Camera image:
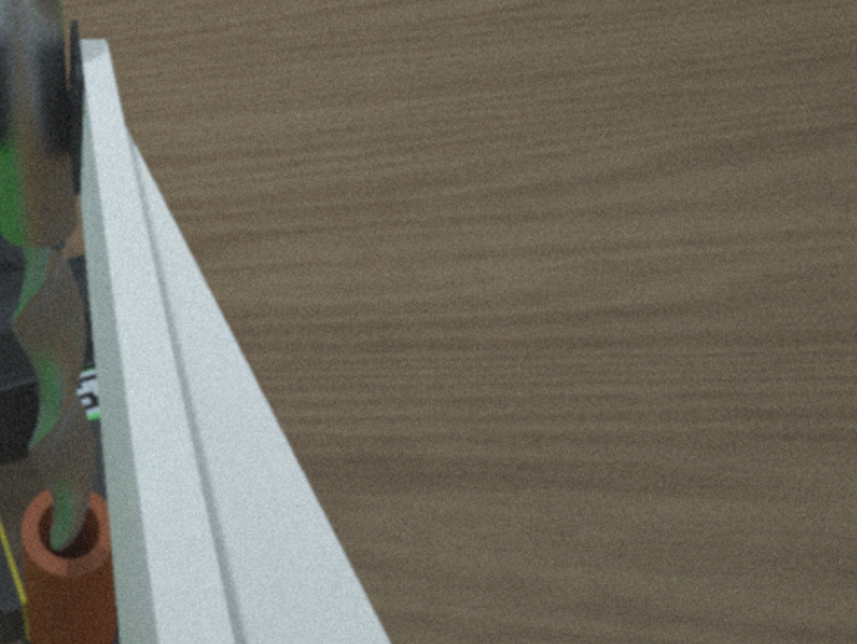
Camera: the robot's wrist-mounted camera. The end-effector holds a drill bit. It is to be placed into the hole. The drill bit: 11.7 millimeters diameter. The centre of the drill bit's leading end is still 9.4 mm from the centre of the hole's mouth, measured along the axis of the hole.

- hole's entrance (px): (68, 528)
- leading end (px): (68, 520)
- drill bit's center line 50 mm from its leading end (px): (48, 318)
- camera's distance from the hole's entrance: 19.2 cm
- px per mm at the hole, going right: 5.2
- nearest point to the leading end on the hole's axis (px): (67, 496)
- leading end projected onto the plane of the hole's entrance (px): (69, 552)
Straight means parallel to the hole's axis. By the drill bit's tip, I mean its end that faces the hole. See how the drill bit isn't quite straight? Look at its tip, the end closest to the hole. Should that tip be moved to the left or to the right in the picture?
Left
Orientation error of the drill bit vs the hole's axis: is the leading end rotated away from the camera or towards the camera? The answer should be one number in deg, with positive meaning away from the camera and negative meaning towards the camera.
0
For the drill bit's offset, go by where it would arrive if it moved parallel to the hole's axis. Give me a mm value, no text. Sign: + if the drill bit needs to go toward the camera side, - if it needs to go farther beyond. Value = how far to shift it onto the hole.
-5
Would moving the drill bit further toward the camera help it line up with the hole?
No
